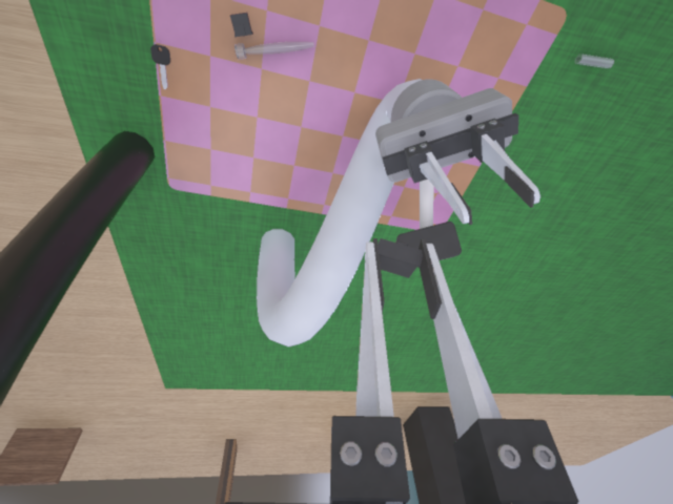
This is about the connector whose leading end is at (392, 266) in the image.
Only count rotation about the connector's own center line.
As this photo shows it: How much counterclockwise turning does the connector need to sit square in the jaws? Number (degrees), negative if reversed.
17
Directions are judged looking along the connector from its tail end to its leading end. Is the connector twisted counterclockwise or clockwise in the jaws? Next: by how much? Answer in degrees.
clockwise, 17°
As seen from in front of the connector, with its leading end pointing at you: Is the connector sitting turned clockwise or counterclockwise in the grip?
counterclockwise
